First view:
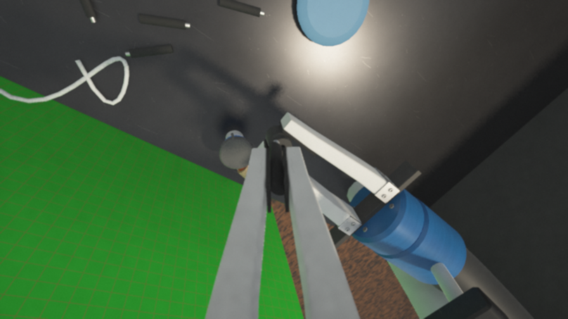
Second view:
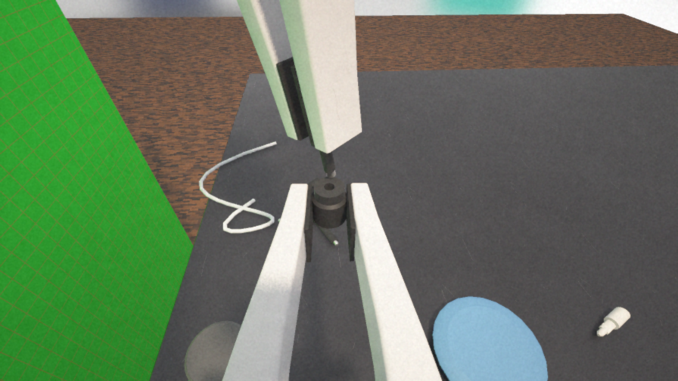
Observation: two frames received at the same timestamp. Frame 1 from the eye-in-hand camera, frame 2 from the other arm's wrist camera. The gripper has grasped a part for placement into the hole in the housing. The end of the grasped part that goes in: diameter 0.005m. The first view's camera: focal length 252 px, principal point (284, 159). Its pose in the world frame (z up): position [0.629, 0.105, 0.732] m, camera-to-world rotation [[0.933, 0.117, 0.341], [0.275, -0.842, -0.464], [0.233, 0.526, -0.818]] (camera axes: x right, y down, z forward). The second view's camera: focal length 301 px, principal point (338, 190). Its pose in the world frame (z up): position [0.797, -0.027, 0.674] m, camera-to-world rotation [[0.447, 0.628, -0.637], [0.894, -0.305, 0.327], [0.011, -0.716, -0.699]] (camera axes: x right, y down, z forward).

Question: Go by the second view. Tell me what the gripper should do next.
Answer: Swing the part's tail end 10° to the right and 4° nearer to the camera, pivoting on its leading end. Move the part 1 mm to the left and 8 mm nearer to the camera. Then push it straight in.
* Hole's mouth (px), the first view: (282, 147)
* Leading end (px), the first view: (275, 142)
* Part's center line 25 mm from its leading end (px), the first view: (276, 162)
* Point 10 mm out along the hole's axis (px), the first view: (284, 154)
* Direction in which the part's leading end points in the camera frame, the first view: [-0.04, -0.60, 0.80]
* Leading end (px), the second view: (331, 175)
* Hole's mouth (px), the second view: (329, 186)
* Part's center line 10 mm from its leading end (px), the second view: (327, 160)
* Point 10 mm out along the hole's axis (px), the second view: (329, 171)
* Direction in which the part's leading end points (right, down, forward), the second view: [0.17, 0.77, 0.62]
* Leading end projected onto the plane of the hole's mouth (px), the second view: (331, 177)
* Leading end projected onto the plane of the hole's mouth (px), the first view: (275, 141)
